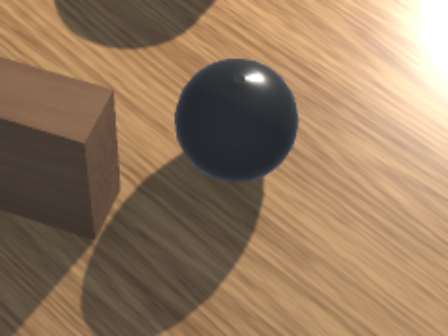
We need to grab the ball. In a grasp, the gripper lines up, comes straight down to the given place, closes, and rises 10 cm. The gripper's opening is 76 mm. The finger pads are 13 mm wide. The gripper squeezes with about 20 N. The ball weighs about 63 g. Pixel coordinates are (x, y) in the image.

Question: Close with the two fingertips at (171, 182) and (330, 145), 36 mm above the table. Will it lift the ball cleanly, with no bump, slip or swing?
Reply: No
